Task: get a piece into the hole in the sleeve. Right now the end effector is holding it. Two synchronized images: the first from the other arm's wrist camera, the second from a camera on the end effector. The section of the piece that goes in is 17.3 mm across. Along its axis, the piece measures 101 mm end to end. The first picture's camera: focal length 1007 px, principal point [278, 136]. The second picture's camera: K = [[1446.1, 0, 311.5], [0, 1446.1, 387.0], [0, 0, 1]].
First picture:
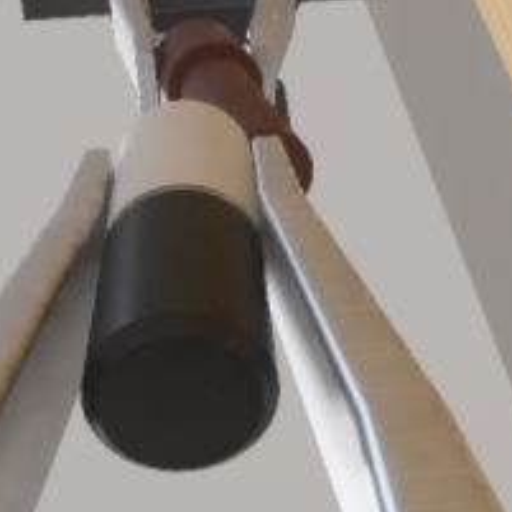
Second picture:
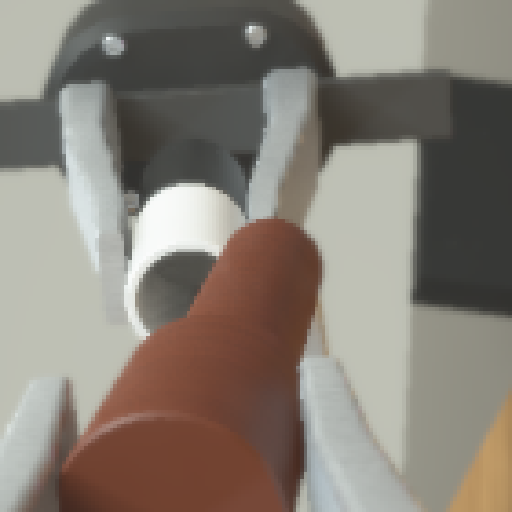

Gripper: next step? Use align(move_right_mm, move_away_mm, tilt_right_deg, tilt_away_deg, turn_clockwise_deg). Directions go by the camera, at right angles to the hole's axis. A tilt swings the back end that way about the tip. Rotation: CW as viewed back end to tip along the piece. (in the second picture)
align(-14.0, 9.4, 8, 6, 0)
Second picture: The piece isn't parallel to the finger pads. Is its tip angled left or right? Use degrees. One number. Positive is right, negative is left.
+7.7
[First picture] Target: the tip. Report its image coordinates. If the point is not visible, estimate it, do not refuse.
[268, 174]
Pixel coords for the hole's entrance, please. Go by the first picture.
[185, 160]
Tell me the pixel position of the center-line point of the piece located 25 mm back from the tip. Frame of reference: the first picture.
[245, 136]
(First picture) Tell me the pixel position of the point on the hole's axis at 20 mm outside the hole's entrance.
[186, 116]
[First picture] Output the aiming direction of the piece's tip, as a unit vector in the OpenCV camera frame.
[0.20, 0.28, -0.94]
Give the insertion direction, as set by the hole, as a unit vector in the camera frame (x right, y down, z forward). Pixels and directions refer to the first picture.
[0.08, 0.40, -0.91]
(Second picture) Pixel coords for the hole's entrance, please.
[190, 301]
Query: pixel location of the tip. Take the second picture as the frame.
[271, 269]
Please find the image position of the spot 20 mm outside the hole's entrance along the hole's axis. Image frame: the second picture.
[189, 347]
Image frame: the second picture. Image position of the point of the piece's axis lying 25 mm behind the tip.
[254, 311]
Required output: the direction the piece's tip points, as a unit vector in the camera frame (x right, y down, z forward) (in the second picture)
[0.08, -0.33, 0.94]
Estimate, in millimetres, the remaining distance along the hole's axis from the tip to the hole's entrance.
10 mm
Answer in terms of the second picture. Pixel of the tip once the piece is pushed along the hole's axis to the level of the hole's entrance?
[269, 247]
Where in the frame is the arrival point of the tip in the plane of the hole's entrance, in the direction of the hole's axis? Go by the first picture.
[272, 199]
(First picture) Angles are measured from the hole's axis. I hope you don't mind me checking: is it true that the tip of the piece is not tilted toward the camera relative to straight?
No
